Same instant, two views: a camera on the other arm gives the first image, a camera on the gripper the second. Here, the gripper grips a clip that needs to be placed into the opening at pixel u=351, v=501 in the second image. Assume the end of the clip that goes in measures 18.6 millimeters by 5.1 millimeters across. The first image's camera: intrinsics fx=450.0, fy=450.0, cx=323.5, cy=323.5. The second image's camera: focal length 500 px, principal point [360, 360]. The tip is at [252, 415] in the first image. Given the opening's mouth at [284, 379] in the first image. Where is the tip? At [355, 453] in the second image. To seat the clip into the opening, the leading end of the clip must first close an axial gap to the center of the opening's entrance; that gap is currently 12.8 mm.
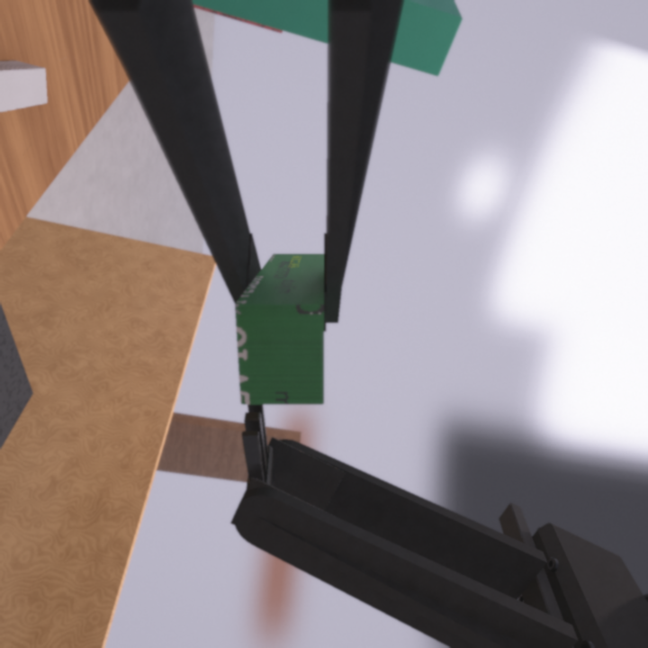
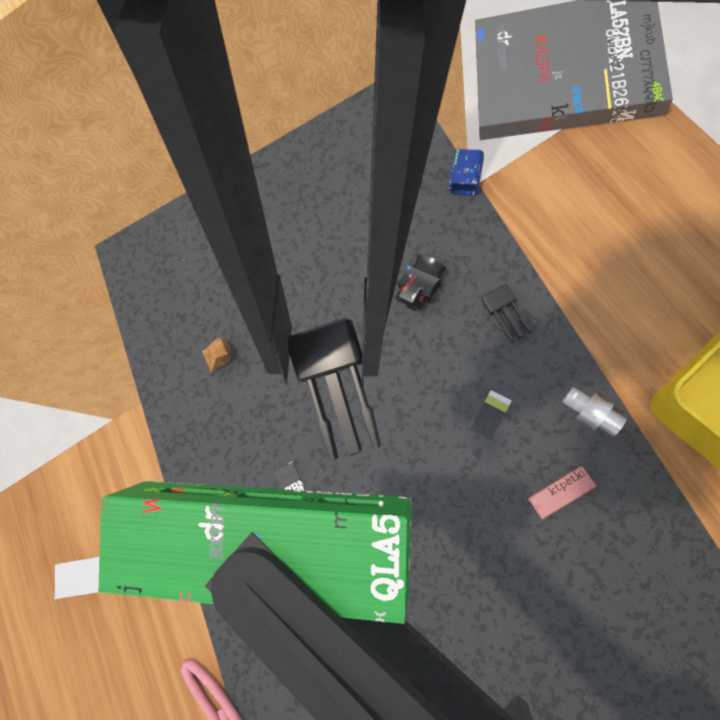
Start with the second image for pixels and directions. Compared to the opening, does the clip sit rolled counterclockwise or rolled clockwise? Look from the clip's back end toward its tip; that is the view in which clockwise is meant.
clockwise
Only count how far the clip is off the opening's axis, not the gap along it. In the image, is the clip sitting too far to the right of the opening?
Yes
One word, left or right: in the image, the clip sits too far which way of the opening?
right
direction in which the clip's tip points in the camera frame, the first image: [0.00, -0.82, -0.58]
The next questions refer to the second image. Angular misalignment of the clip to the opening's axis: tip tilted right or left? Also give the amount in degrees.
right, 18 deg
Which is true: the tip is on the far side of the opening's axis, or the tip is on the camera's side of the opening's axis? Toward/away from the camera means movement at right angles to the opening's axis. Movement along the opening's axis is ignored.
far side
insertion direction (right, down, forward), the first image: [0.00, -0.96, -0.29]
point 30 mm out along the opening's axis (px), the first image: [287, 463]
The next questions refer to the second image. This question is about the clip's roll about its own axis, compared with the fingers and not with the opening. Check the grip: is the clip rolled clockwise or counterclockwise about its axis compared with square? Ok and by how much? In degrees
clockwise, 11 deg
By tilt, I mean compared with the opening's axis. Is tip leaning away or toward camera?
toward
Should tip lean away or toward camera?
away
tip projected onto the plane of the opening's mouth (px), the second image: [354, 493]
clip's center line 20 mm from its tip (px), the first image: [257, 455]
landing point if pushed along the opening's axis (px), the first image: [250, 378]
